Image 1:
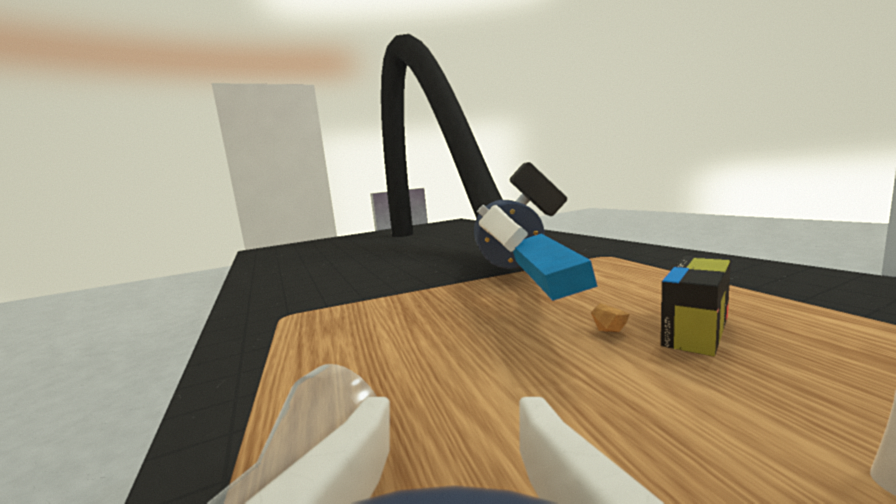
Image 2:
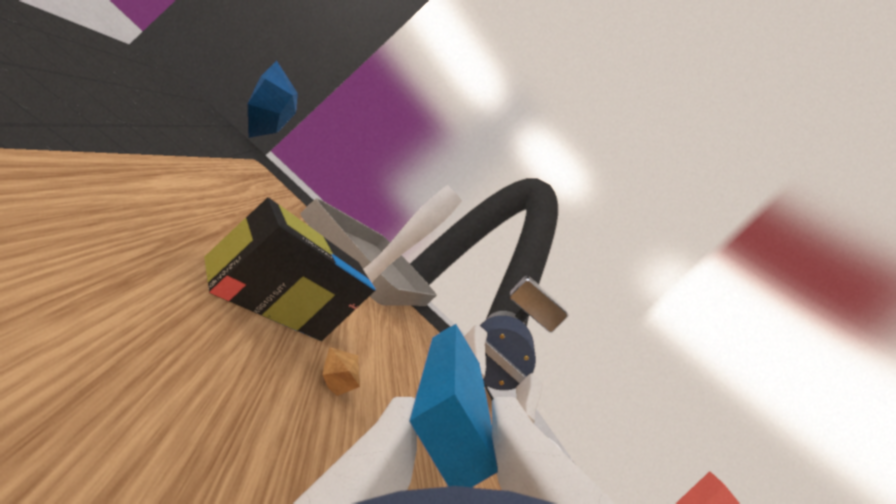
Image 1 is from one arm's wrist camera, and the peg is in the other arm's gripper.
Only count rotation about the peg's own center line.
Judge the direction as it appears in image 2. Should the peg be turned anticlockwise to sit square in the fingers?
No
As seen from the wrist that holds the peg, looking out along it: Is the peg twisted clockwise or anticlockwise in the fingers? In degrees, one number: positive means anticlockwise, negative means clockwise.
31
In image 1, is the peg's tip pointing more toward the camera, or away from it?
Toward
